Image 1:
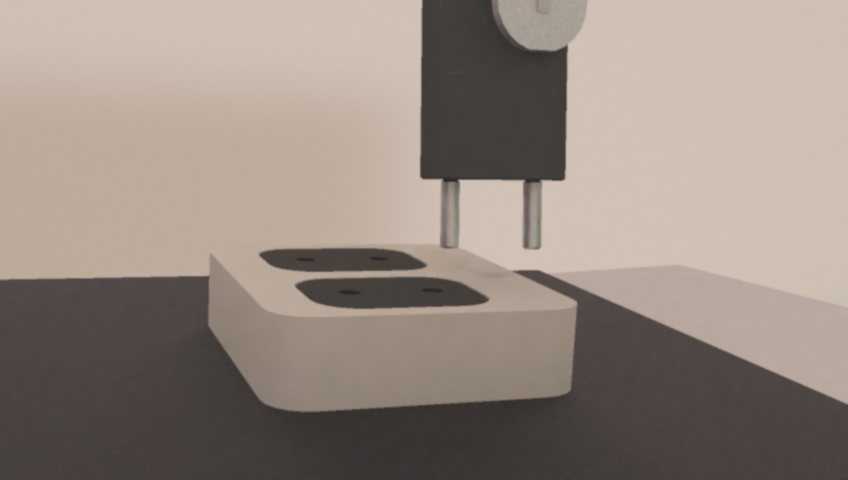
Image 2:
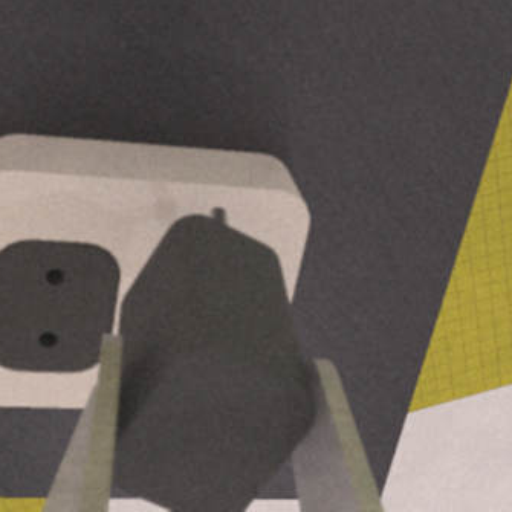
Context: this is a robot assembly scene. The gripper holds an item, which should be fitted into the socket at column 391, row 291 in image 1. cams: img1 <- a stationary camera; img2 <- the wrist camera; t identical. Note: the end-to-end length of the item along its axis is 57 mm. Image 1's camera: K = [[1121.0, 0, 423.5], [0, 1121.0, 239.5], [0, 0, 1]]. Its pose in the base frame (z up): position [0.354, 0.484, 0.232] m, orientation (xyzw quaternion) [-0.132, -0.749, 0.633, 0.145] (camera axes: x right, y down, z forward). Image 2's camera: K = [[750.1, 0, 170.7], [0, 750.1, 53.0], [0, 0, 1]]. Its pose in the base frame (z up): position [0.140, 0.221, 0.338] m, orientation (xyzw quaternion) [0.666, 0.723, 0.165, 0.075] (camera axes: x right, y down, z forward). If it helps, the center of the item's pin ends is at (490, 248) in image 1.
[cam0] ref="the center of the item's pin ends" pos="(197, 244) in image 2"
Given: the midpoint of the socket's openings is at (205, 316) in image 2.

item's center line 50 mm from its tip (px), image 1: (493, 30)
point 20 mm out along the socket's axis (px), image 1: (395, 200)
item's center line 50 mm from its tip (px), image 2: (206, 411)
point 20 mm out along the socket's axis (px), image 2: (218, 373)
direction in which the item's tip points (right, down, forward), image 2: [0.00, -0.33, 0.94]
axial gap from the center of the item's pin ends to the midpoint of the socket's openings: 7.9 mm
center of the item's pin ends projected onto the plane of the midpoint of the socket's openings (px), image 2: (192, 226)
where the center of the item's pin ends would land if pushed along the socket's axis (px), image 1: (488, 282)
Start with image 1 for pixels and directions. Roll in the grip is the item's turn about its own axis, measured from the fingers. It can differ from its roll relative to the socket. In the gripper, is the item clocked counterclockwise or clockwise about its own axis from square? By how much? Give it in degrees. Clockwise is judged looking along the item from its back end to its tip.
clockwise, 21°
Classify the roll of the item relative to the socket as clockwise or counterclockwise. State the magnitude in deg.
clockwise, 21°
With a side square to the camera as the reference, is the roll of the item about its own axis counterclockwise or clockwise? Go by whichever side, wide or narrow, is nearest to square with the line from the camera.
counterclockwise
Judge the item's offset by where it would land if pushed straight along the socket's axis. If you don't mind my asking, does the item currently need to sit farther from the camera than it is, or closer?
closer
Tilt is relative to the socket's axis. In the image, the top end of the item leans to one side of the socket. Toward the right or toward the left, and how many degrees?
Toward the left, 2°
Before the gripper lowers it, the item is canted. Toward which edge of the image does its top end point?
Left
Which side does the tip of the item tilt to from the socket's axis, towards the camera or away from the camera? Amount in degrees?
towards, 6°
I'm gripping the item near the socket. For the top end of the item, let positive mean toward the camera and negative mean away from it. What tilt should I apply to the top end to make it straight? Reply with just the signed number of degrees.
6
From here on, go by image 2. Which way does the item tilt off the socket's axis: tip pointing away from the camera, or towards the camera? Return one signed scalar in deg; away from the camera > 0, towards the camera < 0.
2
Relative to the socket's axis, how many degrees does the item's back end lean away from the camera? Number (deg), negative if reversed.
-2
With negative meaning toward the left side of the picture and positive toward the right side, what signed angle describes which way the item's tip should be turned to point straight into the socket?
-6°
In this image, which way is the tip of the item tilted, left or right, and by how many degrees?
Right, 6 degrees
